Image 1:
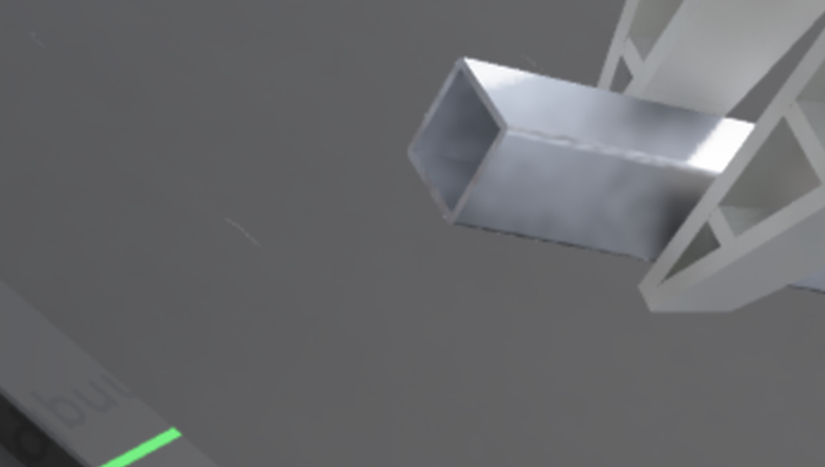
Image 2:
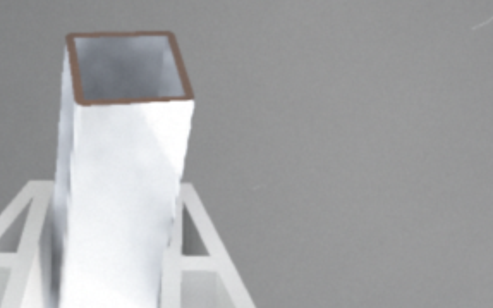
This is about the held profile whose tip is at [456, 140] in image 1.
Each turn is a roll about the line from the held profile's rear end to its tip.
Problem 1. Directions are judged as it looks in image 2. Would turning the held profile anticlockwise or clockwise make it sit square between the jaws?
Clockwise
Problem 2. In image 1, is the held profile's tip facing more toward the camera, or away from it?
Toward
